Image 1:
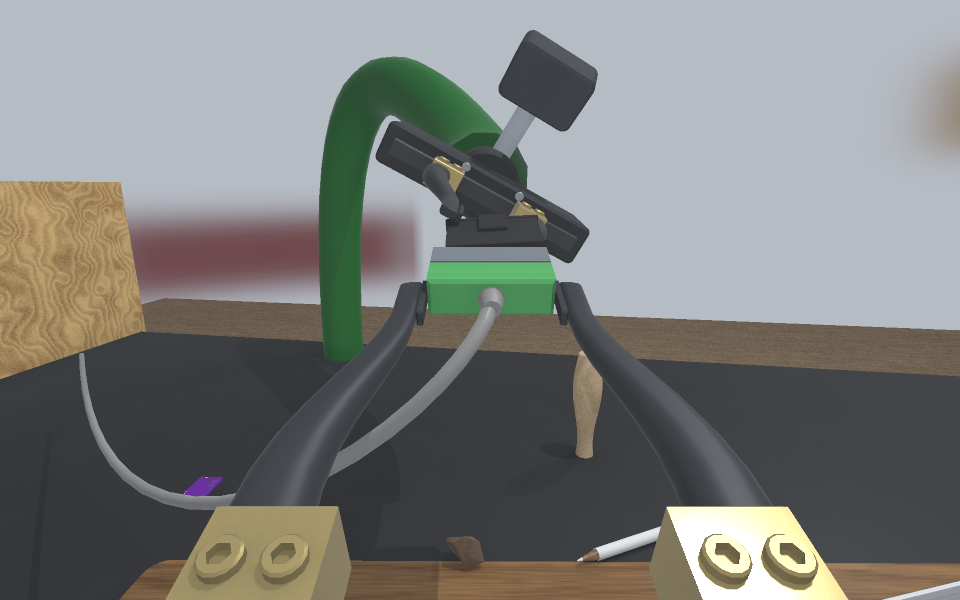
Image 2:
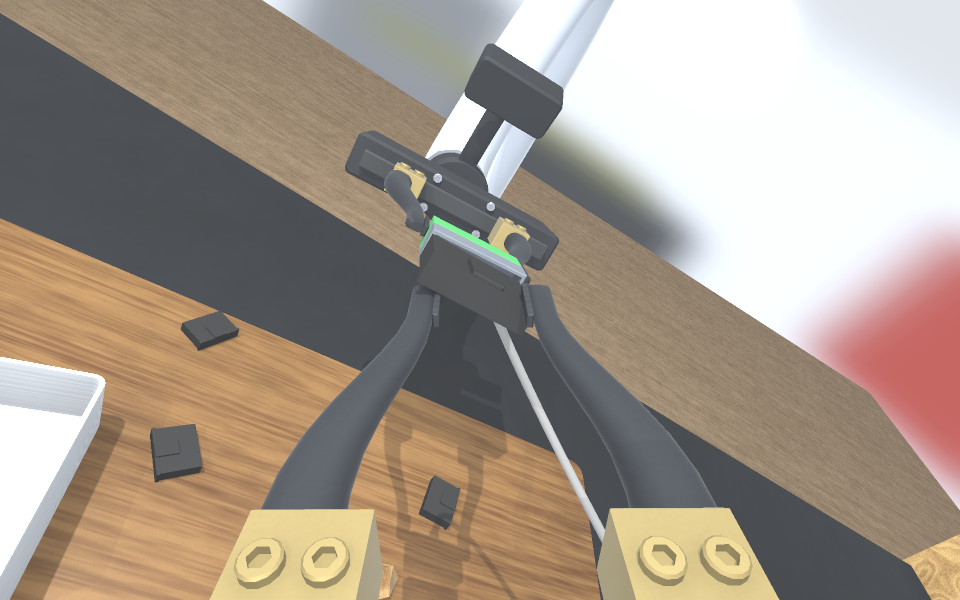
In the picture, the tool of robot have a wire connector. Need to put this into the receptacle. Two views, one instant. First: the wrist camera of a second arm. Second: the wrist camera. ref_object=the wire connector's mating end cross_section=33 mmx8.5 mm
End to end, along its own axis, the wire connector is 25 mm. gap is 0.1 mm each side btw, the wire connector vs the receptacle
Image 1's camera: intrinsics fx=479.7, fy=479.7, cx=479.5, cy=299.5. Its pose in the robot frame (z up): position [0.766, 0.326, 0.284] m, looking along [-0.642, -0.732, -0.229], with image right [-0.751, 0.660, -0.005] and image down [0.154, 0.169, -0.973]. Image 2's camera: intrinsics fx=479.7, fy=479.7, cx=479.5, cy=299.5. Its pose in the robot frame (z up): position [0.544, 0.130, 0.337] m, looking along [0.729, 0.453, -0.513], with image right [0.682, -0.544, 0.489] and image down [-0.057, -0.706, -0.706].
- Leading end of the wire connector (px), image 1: (495, 254)
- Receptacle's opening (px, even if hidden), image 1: (489, 263)
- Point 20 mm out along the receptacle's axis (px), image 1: (488, 239)
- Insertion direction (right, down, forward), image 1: [0.00, 0.49, -0.87]
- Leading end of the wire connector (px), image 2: (470, 268)
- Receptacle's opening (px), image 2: (473, 267)
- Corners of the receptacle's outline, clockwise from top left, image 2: (435, 234), (522, 277), (509, 299), (423, 257)
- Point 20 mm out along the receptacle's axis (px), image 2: (479, 287)
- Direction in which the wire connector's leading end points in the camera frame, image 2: [-0.11, -0.37, 0.92]
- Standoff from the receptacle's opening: 5.6 mm
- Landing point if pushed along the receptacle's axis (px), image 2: (469, 264)
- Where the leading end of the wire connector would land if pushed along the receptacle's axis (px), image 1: (496, 261)
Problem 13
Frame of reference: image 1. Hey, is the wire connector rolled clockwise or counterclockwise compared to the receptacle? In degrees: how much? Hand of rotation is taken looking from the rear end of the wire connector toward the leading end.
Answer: 3° clockwise
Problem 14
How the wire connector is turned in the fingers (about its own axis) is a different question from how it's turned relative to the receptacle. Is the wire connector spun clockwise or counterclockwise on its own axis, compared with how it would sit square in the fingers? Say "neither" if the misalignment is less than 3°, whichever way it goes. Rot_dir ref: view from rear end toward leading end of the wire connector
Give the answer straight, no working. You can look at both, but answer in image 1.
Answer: Clockwise
